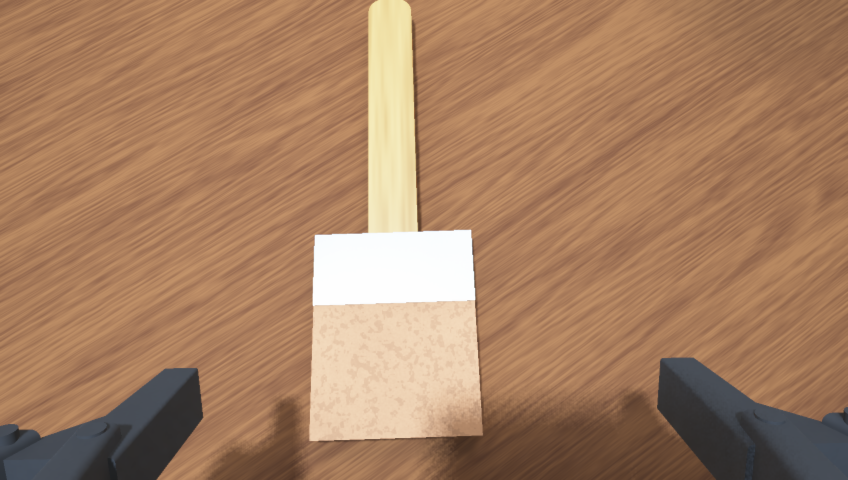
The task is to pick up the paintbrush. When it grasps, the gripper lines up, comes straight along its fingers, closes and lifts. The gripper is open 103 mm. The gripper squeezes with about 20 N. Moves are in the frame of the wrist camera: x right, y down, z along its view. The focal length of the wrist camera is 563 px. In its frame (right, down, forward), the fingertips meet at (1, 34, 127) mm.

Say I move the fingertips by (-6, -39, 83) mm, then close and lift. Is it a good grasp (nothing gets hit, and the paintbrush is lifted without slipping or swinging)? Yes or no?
Yes

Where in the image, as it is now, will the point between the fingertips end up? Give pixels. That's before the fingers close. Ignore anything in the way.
(410, 225)

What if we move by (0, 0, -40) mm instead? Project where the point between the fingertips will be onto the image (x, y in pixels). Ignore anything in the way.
(431, 457)

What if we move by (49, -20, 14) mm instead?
(623, 293)

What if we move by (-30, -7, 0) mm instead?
(296, 356)

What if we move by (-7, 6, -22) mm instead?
(394, 453)

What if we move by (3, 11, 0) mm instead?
(442, 437)

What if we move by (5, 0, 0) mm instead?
(450, 389)

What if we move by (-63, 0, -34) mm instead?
(46, 444)
